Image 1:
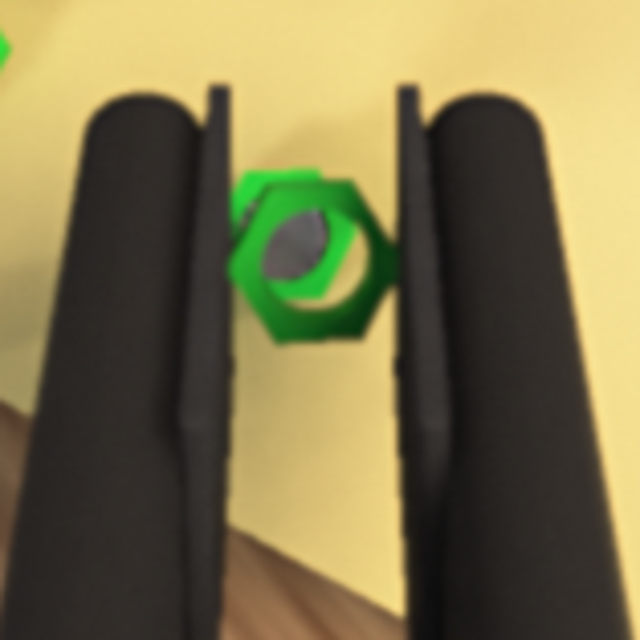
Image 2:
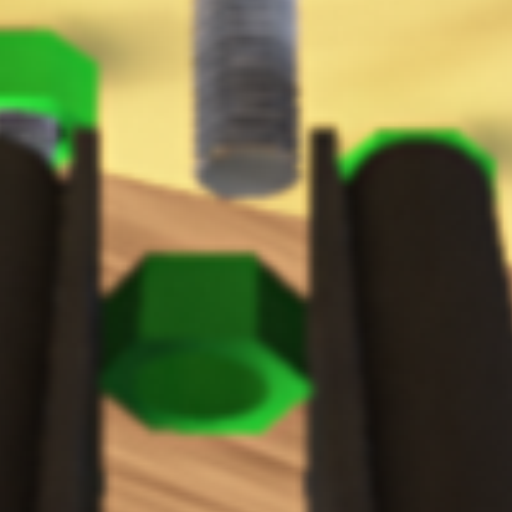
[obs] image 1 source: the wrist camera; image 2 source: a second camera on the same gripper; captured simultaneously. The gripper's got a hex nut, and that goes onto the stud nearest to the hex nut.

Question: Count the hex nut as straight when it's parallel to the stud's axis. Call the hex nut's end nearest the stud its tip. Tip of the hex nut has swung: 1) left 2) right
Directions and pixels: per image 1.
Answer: 1

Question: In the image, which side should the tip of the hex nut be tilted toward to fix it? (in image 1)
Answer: Right
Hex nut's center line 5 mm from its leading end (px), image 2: (201, 386)

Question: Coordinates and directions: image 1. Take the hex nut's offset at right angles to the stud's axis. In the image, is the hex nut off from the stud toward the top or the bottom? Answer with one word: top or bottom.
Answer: bottom
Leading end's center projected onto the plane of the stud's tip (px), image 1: (312, 252)
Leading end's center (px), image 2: (206, 297)
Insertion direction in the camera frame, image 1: [0.00, 0.20, 0.98]
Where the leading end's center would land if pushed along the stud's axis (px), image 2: (206, 170)
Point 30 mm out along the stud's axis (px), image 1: (273, 245)
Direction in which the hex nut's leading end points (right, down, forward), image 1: [-0.05, 0.08, 1.00]

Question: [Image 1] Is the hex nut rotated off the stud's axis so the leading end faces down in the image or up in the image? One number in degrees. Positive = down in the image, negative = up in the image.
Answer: -7

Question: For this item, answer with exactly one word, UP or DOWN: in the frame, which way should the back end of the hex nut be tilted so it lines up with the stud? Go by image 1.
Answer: UP
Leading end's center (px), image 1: (312, 254)
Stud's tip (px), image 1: (280, 237)
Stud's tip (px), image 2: (247, 178)
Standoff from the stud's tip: 7 mm
